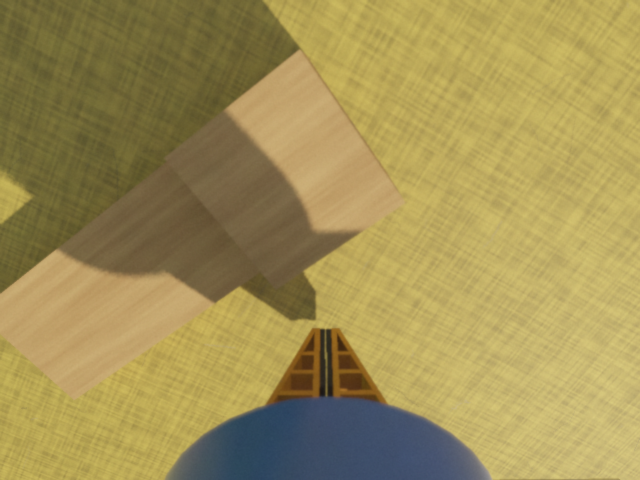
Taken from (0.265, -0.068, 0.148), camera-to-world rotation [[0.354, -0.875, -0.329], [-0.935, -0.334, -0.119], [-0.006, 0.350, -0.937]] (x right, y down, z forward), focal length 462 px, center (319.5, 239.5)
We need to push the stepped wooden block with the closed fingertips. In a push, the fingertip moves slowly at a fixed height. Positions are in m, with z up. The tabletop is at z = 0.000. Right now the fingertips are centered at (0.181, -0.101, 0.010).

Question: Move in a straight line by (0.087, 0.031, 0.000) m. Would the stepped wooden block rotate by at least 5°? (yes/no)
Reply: yes

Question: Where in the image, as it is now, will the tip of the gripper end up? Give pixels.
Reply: (332, 56)

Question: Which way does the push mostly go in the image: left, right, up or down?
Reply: up

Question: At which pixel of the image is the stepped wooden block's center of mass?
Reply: (211, 222)

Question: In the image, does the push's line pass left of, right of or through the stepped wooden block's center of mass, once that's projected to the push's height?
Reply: Right of it
